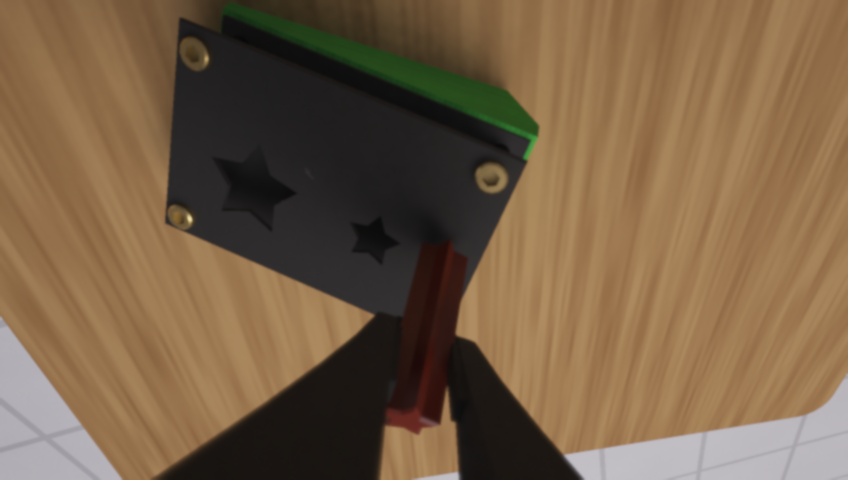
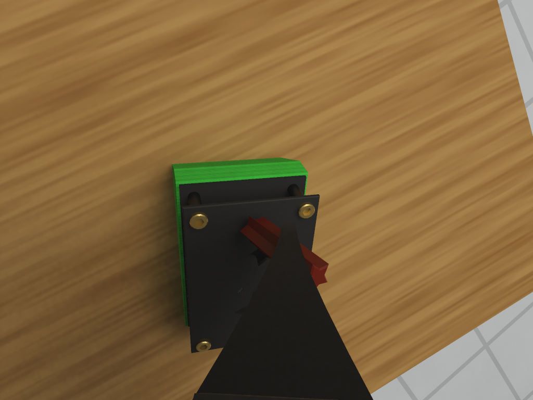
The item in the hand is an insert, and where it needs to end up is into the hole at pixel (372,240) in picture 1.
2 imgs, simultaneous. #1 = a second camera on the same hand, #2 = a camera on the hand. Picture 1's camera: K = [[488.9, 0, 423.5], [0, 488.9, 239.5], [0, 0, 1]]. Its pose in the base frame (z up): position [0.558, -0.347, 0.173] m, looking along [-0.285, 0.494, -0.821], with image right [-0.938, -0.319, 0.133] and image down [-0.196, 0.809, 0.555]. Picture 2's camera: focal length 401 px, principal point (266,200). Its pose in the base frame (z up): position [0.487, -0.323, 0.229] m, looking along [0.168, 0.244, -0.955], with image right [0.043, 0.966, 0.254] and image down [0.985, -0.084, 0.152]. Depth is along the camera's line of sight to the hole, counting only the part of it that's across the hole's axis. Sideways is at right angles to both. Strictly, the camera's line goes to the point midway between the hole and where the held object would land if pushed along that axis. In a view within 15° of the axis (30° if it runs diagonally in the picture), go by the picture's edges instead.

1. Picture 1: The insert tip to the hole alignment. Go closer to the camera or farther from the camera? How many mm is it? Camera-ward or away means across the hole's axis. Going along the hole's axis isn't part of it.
9 mm farther
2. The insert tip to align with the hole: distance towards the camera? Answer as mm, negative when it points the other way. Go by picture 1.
-9
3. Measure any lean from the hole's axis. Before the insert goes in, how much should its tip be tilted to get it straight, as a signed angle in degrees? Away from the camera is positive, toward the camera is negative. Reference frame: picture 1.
+15.6°
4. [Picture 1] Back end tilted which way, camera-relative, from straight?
Away from the camera.
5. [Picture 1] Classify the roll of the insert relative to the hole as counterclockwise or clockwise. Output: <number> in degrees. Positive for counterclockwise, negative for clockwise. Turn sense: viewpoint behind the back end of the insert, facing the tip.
0.0
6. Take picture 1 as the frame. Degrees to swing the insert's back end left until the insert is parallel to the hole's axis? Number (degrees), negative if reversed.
+10.4
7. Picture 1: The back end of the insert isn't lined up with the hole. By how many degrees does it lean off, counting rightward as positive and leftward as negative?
+10.4°
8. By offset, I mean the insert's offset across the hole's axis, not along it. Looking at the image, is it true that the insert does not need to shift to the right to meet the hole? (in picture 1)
Yes
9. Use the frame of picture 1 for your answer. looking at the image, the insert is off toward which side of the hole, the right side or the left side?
the right side
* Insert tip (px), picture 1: (443,253)
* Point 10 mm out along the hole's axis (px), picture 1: (358,260)
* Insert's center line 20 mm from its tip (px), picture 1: (427,327)
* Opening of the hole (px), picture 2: (264,253)
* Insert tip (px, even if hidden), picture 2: (252,226)
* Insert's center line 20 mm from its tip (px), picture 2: (281,250)
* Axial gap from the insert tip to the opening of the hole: 4 mm
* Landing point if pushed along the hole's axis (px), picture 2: (250,221)
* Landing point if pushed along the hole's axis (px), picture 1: (446,245)
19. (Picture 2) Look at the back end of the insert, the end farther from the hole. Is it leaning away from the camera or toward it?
Toward it
